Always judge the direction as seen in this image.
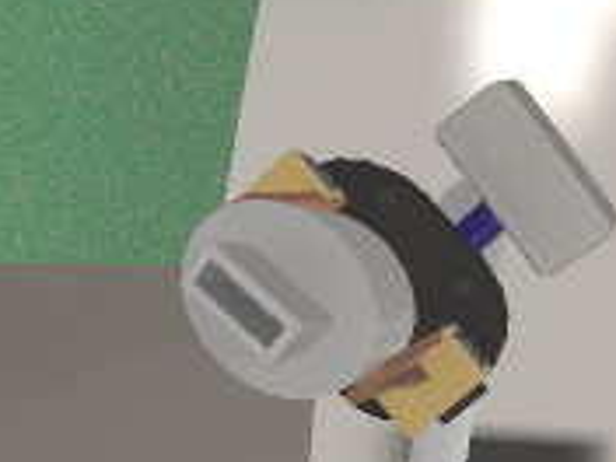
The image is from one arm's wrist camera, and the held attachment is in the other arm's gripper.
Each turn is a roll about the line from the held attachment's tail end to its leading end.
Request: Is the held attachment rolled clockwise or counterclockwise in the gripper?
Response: counterclockwise

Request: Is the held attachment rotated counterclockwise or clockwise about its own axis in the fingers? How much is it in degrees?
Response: 8° counterclockwise
